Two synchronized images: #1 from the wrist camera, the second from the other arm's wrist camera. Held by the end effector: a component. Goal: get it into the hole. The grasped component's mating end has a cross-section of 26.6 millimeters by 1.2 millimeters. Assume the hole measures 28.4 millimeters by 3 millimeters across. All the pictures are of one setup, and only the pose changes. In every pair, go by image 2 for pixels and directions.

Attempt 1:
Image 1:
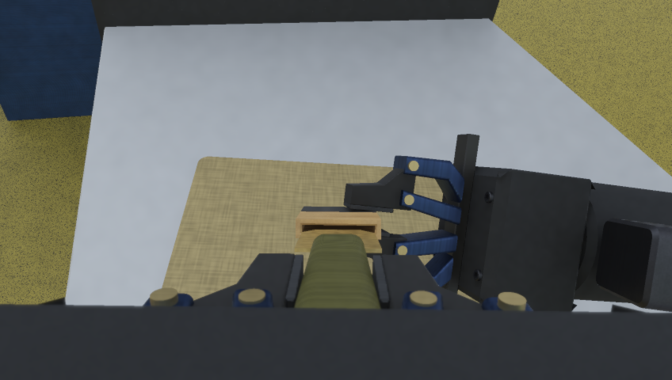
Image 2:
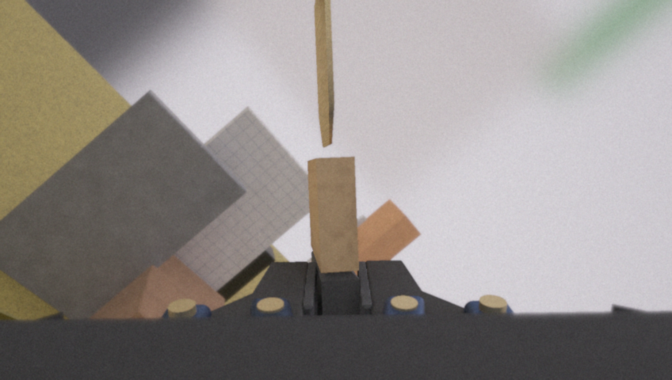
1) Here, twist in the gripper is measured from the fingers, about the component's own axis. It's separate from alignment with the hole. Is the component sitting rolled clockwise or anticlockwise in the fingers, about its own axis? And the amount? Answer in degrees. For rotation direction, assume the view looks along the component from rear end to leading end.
0°
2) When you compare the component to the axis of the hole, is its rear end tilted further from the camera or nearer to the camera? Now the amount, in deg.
0°
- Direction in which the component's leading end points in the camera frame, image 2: [0.04, 1.00, 0.05]

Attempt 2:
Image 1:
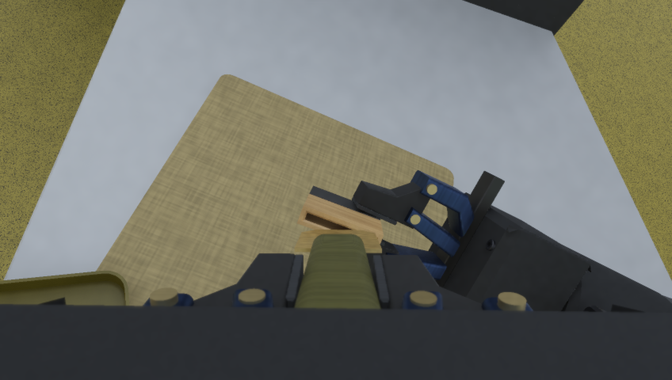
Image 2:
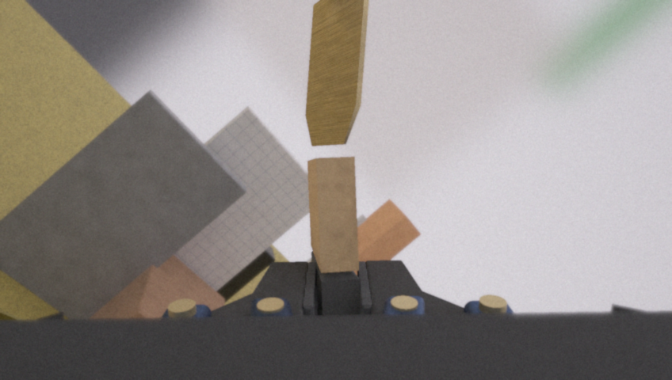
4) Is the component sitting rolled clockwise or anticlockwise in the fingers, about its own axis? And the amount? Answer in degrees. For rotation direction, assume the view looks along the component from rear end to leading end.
0°
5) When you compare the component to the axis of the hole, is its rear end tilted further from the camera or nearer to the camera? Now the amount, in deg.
1° further
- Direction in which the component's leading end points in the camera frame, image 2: [-0.08, 1.00, 0.03]

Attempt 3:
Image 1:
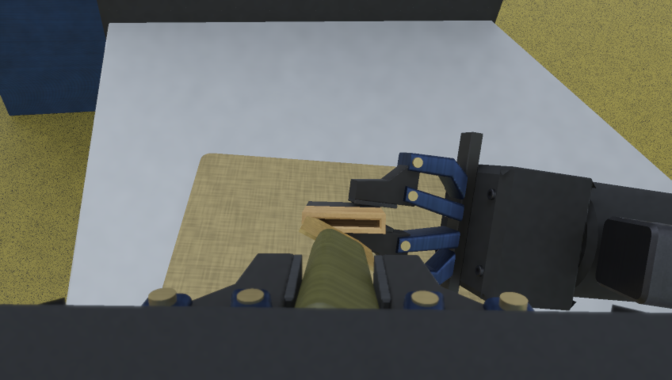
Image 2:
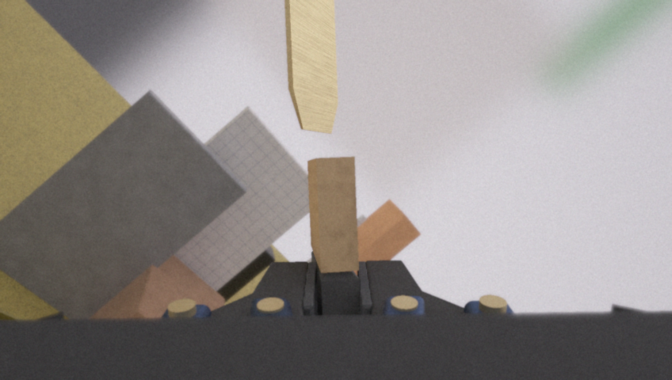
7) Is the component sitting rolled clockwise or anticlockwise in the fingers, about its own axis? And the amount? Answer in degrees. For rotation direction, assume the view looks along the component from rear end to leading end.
28° clockwise
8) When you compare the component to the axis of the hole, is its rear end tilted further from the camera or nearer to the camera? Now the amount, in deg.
0°
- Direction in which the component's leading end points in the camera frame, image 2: [0.04, 1.00, 0.05]
